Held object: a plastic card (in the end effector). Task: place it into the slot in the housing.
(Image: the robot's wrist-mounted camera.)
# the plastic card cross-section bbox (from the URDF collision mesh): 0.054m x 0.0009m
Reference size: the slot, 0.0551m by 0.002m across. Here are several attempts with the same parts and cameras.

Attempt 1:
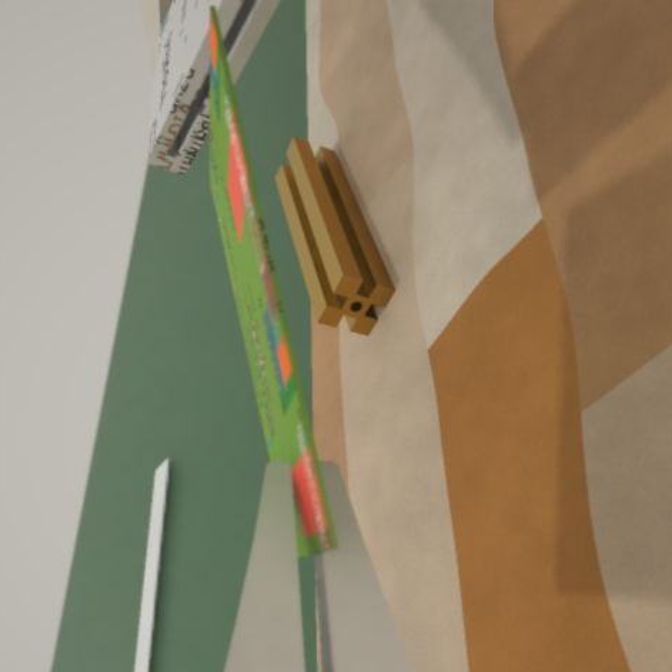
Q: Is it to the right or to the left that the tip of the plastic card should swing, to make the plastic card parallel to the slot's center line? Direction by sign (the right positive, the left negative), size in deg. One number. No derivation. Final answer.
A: 14

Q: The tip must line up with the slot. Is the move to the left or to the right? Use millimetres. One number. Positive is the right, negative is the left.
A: 1

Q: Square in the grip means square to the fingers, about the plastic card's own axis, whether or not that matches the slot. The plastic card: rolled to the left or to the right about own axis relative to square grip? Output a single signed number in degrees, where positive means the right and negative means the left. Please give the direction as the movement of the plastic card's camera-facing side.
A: 1

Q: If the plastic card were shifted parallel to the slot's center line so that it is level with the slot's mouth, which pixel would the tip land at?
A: x=214, y=56

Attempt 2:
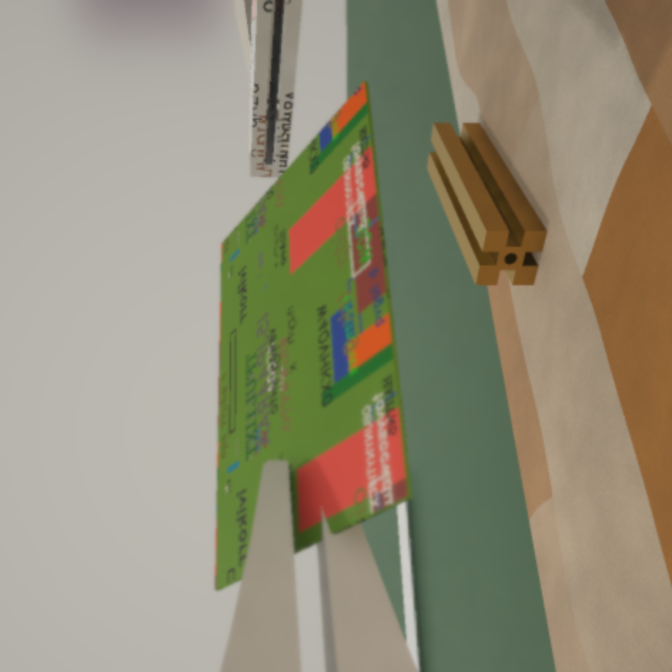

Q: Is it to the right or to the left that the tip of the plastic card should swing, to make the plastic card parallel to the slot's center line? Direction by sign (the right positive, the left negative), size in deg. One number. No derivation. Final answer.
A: 0

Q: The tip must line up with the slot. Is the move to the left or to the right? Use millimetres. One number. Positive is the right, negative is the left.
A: -2

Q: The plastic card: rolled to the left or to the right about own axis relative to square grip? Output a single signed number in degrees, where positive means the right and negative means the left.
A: 30

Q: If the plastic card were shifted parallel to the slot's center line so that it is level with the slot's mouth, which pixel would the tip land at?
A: x=283, y=82

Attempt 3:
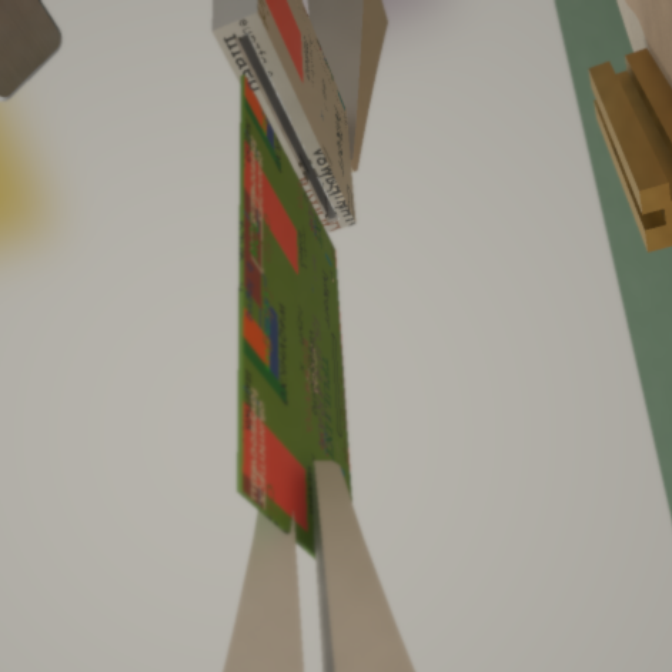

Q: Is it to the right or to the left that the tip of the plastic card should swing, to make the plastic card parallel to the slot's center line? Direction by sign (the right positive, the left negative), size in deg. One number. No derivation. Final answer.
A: 0

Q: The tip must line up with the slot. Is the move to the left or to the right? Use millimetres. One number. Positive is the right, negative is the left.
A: 0

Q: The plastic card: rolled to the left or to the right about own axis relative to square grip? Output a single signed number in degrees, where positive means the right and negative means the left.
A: -26

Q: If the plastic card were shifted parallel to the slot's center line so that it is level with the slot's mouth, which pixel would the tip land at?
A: x=292, y=139

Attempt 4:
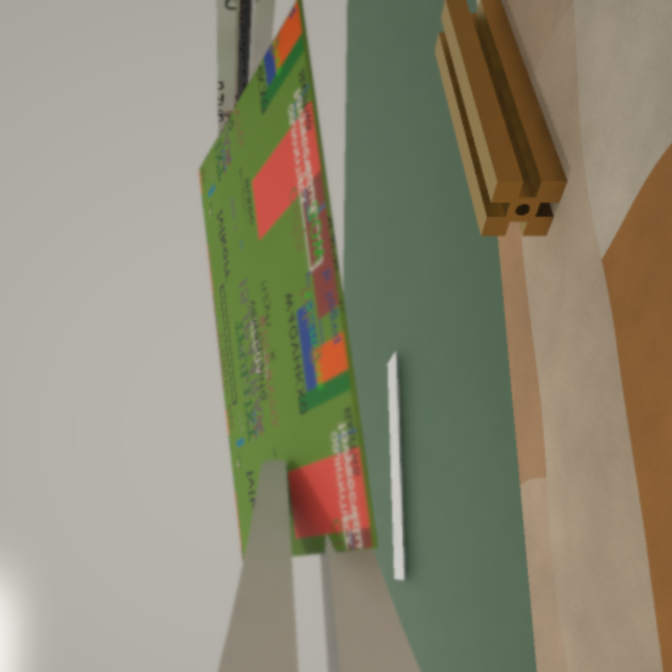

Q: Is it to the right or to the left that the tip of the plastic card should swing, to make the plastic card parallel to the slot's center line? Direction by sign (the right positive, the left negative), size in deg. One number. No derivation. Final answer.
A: 6

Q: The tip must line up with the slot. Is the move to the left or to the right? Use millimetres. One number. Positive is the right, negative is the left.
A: 0

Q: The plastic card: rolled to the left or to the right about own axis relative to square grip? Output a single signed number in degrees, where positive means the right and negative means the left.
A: 19

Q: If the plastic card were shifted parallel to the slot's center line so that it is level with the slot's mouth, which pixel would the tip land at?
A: x=241, y=86

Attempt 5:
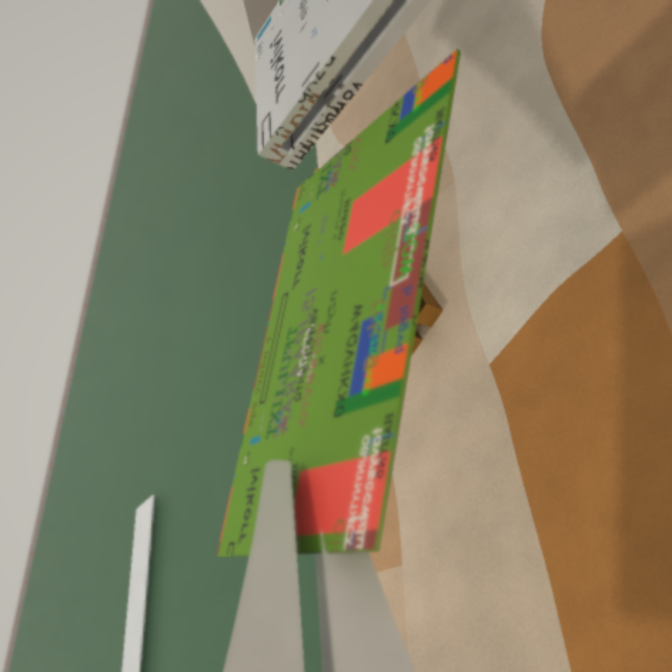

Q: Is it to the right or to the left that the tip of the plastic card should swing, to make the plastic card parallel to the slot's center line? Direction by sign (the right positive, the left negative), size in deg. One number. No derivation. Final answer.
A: -15

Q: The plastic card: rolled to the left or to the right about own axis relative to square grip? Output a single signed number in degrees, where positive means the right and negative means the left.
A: 25

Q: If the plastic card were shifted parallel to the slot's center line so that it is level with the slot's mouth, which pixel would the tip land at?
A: x=360, y=80

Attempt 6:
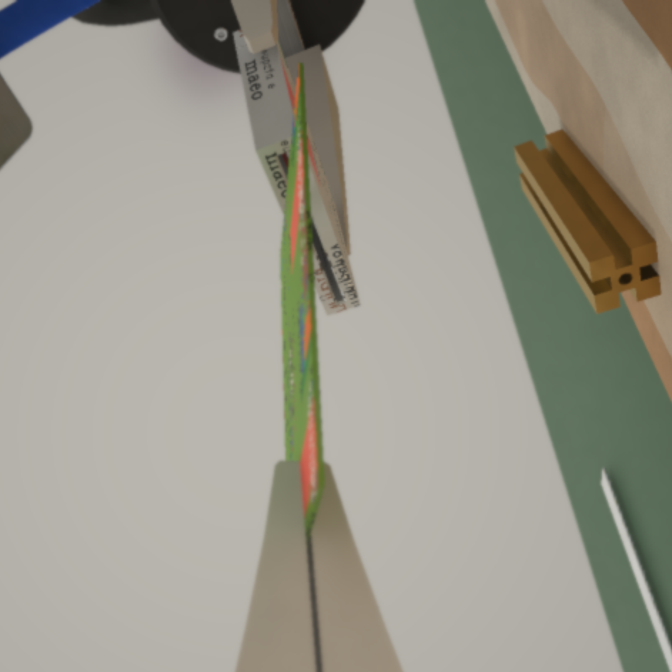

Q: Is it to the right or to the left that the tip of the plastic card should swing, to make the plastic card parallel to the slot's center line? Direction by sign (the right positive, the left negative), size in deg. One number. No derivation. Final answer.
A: -8

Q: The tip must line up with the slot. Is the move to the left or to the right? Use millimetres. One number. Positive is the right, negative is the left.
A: 2

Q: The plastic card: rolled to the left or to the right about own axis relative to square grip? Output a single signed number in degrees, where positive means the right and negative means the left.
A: 0

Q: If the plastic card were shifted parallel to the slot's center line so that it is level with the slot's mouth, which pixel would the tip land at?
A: x=287, y=161

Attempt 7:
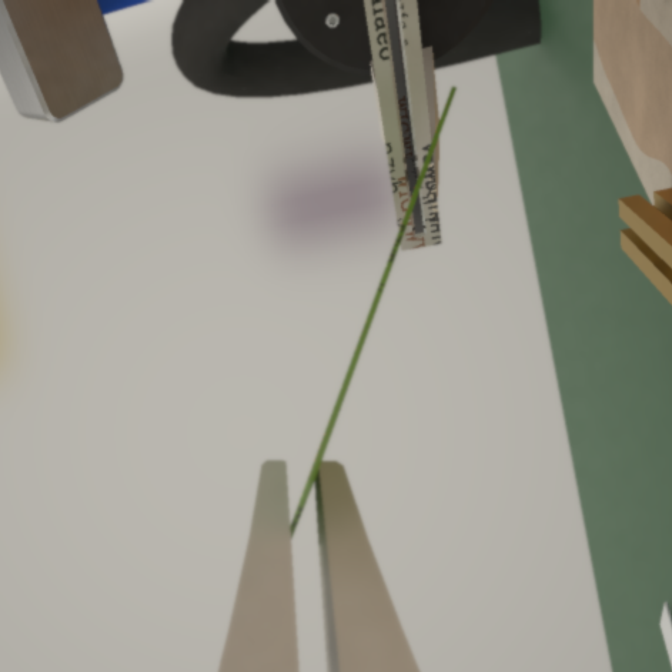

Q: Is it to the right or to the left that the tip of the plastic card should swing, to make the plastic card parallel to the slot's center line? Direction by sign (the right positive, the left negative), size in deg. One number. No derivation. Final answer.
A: -19

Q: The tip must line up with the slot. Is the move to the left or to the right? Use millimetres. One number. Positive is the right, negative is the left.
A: 0

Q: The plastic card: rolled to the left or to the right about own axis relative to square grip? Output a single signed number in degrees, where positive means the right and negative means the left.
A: 3

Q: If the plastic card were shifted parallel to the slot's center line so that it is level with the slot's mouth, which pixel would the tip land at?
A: x=412, y=170

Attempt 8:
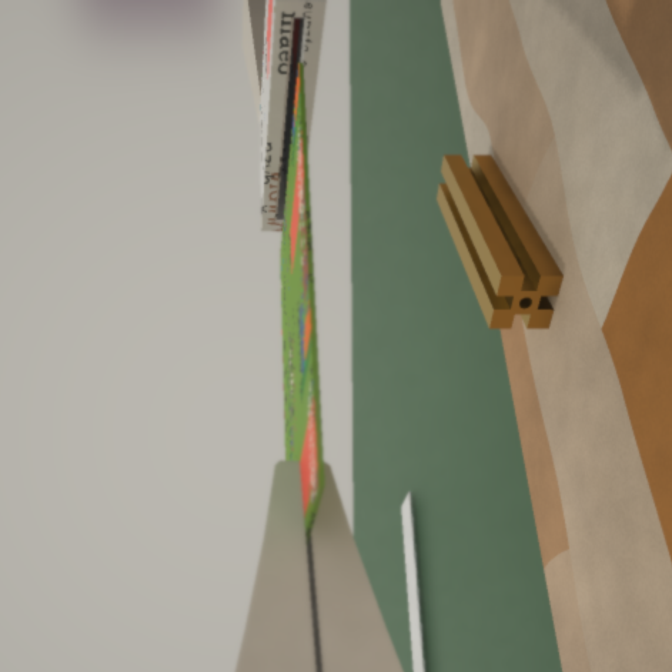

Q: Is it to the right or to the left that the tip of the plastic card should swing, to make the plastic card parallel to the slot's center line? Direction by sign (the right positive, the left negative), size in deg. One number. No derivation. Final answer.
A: 0

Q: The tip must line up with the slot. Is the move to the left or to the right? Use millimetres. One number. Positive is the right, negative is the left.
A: 0

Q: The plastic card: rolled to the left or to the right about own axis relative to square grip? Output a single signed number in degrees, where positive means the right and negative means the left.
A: 0

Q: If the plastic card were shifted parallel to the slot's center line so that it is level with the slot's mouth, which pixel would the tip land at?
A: x=288, y=134
